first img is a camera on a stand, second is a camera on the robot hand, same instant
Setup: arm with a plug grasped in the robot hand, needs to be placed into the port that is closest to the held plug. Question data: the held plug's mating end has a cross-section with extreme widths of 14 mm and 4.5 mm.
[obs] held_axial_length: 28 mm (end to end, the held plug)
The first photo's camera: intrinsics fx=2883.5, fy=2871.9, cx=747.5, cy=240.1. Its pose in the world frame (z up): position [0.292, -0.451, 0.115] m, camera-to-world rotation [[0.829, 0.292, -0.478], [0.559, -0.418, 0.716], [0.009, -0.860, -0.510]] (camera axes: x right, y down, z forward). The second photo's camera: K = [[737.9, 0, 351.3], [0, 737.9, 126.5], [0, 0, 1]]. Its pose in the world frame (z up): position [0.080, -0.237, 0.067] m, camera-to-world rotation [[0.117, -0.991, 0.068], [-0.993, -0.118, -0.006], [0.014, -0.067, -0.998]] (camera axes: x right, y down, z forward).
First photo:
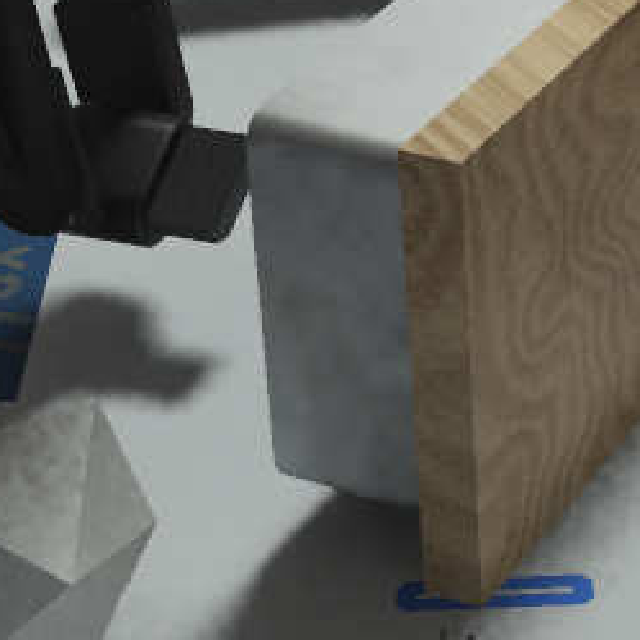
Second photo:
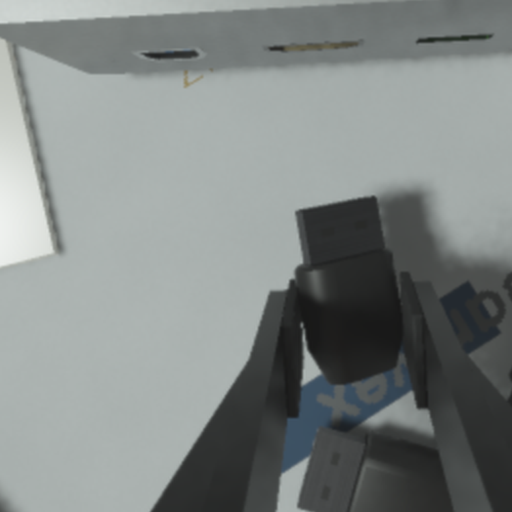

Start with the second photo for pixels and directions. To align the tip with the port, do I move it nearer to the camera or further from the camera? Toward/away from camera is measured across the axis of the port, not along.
nearer

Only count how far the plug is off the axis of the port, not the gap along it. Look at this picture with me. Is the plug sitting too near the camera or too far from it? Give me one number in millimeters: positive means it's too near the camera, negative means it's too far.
-3.8 mm

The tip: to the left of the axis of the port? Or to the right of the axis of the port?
right

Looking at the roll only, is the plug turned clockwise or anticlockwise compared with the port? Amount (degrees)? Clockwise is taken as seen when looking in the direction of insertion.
28° clockwise

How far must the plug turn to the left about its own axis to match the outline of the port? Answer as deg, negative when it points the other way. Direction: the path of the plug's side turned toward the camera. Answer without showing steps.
28

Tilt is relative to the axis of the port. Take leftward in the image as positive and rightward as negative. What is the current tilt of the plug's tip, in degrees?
6°

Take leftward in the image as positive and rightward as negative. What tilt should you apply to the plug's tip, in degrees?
-6°
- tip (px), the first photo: (238, 193)
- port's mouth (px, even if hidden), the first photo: (432, 204)
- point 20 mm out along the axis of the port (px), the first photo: (284, 168)
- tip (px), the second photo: (333, 203)
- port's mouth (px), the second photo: (314, 46)
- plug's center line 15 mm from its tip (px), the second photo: (349, 293)
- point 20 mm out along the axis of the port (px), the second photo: (321, 169)
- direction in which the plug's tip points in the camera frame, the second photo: [-0.17, -0.98, 0.05]
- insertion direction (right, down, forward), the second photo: [-0.06, -1.00, 0.07]
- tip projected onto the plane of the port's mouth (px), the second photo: (324, 50)
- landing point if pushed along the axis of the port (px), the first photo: (427, 238)

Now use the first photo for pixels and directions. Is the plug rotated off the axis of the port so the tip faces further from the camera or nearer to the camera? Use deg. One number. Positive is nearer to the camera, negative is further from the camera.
-5

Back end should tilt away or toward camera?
away
